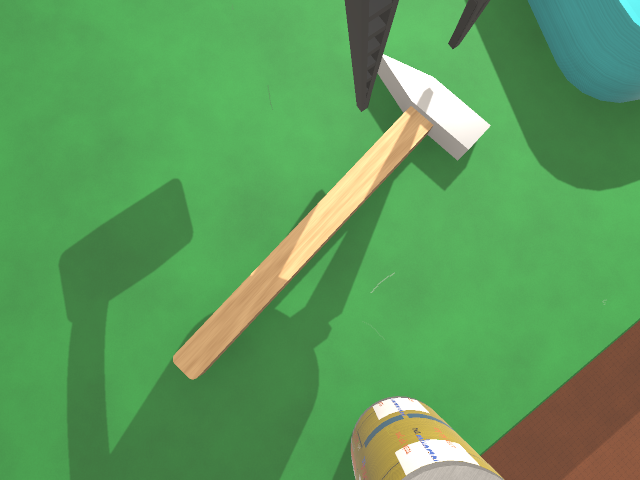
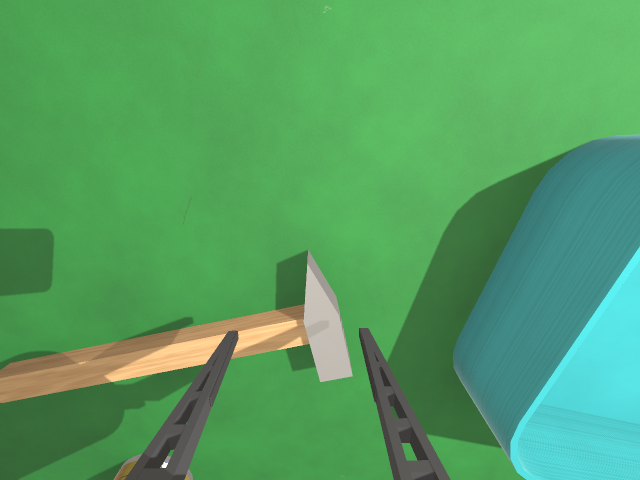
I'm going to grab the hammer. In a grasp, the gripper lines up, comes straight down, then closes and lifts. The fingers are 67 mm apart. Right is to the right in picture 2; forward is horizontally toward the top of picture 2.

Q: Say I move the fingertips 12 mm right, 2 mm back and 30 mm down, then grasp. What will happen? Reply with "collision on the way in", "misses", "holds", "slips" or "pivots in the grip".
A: holds

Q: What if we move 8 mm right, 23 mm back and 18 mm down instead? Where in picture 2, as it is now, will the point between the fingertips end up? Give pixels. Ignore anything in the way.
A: (313, 344)

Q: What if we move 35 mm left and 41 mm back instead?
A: (242, 391)

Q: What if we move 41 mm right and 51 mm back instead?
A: (367, 400)

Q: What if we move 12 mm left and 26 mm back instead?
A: (279, 371)

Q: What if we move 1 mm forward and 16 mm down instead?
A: (300, 315)

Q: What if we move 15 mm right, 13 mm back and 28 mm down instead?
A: (323, 321)
